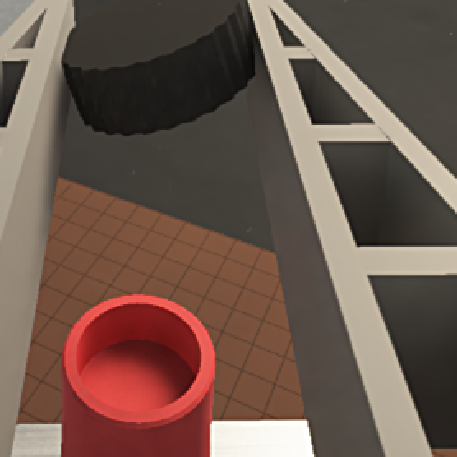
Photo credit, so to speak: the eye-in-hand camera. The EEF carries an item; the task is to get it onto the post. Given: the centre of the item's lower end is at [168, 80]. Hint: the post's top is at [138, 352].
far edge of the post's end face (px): [141, 295]
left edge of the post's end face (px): [65, 350]
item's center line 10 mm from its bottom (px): [150, 29]
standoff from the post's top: 48.1 mm
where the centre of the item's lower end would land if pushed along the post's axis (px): [160, 304]
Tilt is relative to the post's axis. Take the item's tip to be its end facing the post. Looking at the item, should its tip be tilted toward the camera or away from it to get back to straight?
away
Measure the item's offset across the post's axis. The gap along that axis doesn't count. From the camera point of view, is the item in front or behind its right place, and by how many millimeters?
Behind, 10.9 mm
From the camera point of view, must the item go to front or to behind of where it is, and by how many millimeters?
To front, 10.9 mm
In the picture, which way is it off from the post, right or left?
right
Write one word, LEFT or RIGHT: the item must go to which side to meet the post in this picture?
LEFT
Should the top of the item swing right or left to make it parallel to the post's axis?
right
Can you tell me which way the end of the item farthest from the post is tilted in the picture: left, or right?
Left
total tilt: 19°
